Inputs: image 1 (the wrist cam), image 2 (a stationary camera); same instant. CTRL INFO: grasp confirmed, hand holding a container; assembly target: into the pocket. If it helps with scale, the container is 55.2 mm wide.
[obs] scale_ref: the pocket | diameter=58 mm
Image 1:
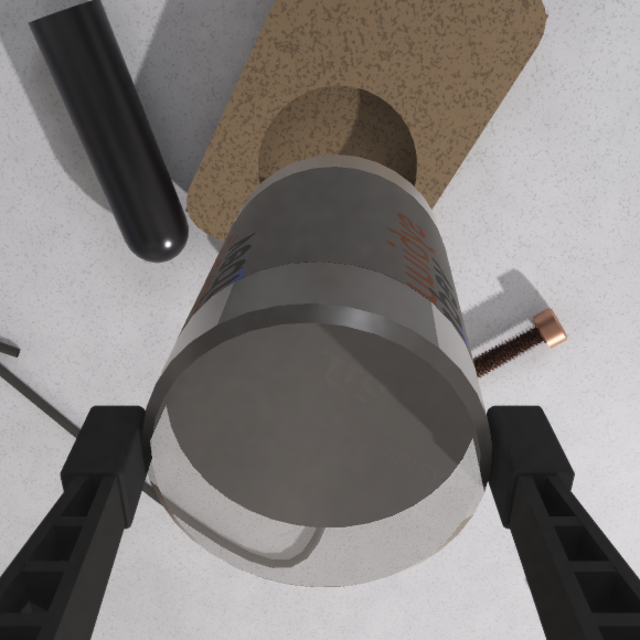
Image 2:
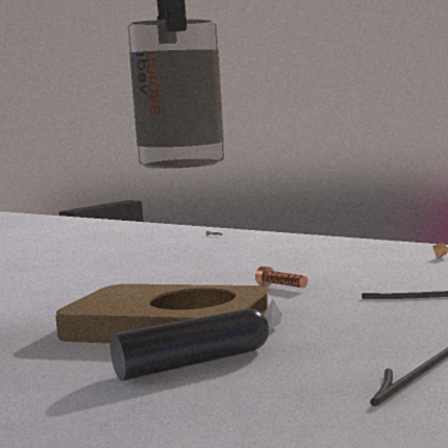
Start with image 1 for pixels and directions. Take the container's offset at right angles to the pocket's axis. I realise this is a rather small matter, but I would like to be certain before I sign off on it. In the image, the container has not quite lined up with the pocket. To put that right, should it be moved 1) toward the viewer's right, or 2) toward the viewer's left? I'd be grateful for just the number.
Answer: 1
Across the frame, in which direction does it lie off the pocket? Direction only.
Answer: left
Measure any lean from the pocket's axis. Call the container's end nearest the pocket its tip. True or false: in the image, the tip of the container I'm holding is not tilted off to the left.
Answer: True
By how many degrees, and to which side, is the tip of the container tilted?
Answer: 3° to the right
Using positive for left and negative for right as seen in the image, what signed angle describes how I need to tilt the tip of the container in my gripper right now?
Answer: 3°
